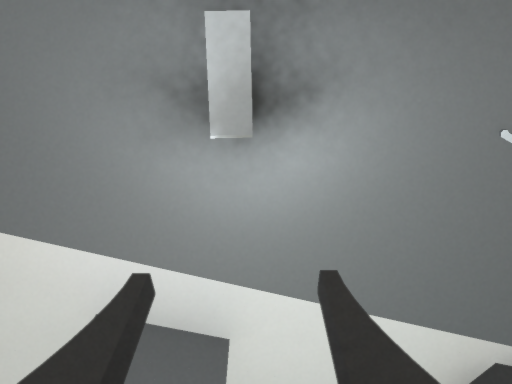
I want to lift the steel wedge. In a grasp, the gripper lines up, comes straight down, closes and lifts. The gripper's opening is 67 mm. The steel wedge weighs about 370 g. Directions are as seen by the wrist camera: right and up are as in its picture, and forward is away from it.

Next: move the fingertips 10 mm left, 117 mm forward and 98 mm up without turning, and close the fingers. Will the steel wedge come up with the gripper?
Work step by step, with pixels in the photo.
Open fingertips: (191, 116) and (274, 115)
Their height above the table: 13 mm
Way in: clear.
The fingers overlap it by 17 mm from their tips.
Width at the pads: 31 mm
Once gripped, the pads press on it head-on.
Weight: about 370 g
Center of mass: (231, 91), 19 mm horizontally from the middle of where it's gripped
The pads can hold that.
Answer: Yes
